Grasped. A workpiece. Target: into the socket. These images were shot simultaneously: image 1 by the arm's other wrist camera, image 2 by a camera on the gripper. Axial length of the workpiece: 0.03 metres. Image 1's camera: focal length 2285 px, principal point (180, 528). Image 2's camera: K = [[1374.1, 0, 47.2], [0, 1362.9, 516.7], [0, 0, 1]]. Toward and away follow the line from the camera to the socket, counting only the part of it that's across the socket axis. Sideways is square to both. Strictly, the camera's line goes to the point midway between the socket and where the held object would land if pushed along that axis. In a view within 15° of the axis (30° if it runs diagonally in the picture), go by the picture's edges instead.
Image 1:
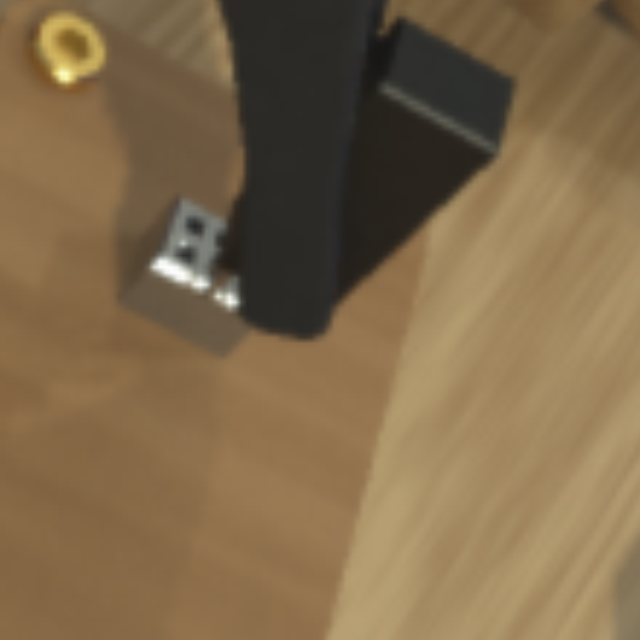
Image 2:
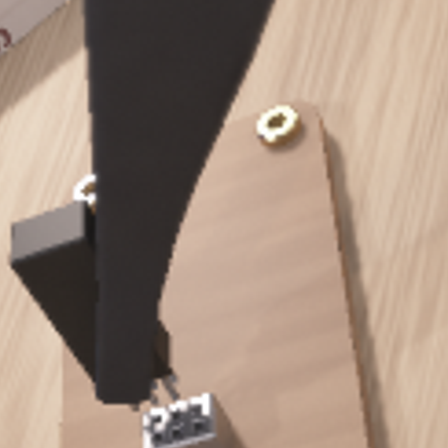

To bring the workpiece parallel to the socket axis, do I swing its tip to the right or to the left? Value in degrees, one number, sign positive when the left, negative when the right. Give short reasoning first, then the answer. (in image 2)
Tip at (156, 395)
20 mm back along its center line: (85, 288)
If it were straight, that would be at (84, 291)
The difference has a component of 2.5 px to the right
At about 9.32 px/mm, that's 2.5 / 9.32 = 0.3 mm
Its top leans asin(0.3 / 20) = 1° that way, so its tip points to the left
So: -1
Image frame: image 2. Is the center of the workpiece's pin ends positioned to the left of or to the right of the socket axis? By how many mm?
0.2 mm left
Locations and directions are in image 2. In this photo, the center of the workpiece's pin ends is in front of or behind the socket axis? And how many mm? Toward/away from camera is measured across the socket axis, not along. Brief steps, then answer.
Image 2: tip at (156, 395), socket at (176, 422)
Image 1: tip at (239, 297), socket at (221, 255)
Let g be the gap along the axis, d the offset away from image 2's camera, and s the offset to the right in image 2
s ≈ -0.2 mm
In image 2 it looks 4.1 mm out along the axis: 0.67 g + 0.75 d = 4.1
In image 1 it looks -1.2 mm out along the axis: 0.64 g - 0.55 d - 0.54 s = -1.2
Solving: g = 1.5 mm, d = 4.1 mm
So: 4.1 mm behind
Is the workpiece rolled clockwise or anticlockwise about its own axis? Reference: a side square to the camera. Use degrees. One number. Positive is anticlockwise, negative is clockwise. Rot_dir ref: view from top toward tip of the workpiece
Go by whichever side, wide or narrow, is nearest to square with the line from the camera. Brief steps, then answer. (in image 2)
Across its tip, its midline runs from (133, 401) to (179, 388)
Square to the camera, that would run from (135, 408) to (176, 381)
So it's rolled about 24° clockwise
So: -24
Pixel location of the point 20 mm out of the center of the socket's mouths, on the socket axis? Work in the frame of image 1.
(355, 112)
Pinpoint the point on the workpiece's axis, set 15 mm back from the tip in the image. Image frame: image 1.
(338, 197)
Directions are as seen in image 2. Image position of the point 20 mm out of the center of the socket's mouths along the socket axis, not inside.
(105, 320)
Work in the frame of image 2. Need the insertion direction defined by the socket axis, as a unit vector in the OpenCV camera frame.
[0.45, 0.50, 0.74]
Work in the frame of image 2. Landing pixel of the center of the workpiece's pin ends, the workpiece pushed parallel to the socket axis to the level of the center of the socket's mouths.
(160, 402)
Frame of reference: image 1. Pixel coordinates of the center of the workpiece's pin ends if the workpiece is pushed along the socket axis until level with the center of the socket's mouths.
(230, 307)
